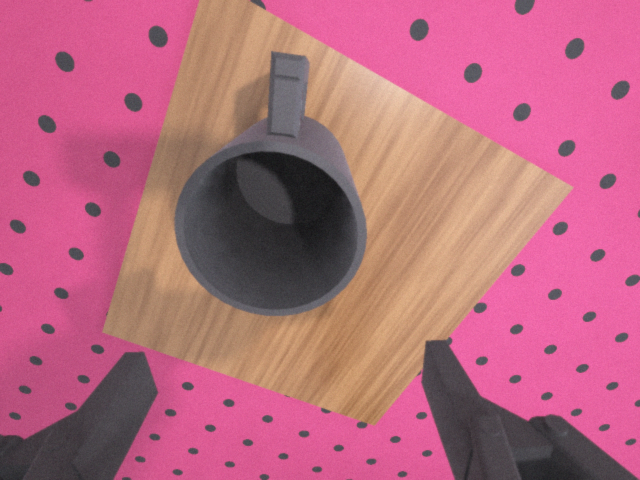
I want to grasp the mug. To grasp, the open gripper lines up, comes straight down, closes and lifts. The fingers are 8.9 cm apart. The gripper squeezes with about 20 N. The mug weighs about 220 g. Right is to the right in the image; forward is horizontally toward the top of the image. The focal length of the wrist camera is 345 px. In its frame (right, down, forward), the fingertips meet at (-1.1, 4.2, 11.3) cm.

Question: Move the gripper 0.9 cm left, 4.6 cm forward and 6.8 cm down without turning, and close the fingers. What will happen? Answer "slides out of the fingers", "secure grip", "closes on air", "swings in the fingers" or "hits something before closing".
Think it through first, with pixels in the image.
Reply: Open fingertips: (175, 181) and (374, 171)
Their height above the table: 6.8 cm
Way in: clear.
The fingers overlap it by 3.1 cm from their tips.
Width at the pads: 7.1 cm
Once gripped, the pads press on it about 10° from head-on.
Weight: about 220 g
Center of mass: (285, 183), 1.1 cm horizontally from the middle of where it's gripped
The pads can hold that.
Answer: secure grip

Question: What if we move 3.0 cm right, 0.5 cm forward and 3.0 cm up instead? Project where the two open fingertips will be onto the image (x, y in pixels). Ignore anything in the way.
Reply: (217, 452) and (583, 439)

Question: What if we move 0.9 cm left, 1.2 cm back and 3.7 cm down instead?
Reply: (172, 327) and (375, 319)
